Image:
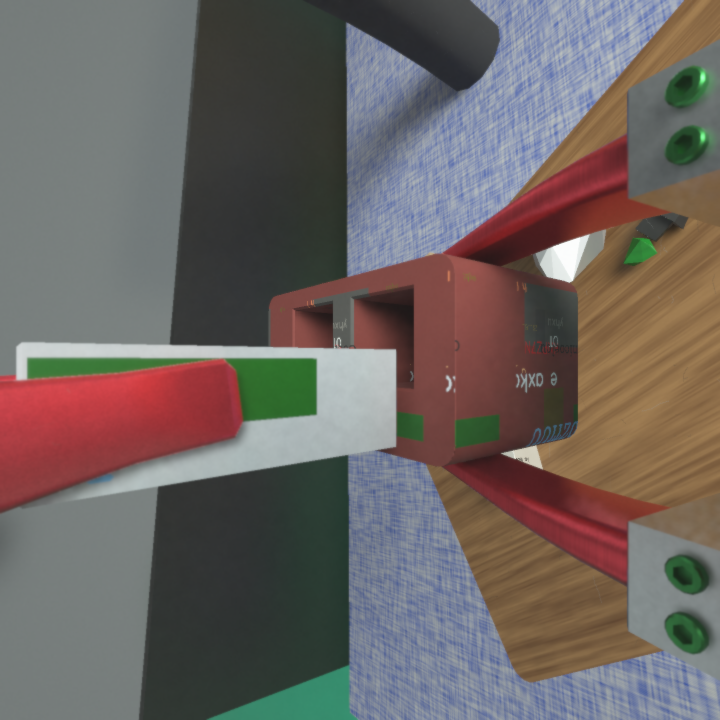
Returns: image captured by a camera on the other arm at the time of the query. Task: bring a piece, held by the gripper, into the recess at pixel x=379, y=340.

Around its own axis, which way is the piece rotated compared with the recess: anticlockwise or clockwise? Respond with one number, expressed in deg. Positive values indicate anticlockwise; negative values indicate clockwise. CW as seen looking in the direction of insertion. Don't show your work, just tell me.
0

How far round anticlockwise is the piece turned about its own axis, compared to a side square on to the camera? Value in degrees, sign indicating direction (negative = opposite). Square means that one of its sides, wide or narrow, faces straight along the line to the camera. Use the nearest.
-6

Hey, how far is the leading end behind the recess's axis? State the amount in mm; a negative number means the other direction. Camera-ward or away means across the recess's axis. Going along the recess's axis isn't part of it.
0

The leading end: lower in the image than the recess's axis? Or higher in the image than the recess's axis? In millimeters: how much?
14 mm lower

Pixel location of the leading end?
(367, 394)

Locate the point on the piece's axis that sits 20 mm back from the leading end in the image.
(300, 399)

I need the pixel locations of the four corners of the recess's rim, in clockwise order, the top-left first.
(351, 299), (411, 287), (411, 389), (351, 384)

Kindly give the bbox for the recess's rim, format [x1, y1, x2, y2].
[351, 287, 411, 389]

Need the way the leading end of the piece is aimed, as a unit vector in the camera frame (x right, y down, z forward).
[0.80, 0.00, 0.61]

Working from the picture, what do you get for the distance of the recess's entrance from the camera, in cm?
11.4 cm

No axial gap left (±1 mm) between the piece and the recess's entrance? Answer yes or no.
no

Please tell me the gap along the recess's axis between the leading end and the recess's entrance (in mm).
4

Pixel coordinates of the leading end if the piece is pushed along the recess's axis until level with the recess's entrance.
(378, 394)

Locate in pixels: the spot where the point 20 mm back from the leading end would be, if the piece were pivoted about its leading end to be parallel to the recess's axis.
(300, 399)
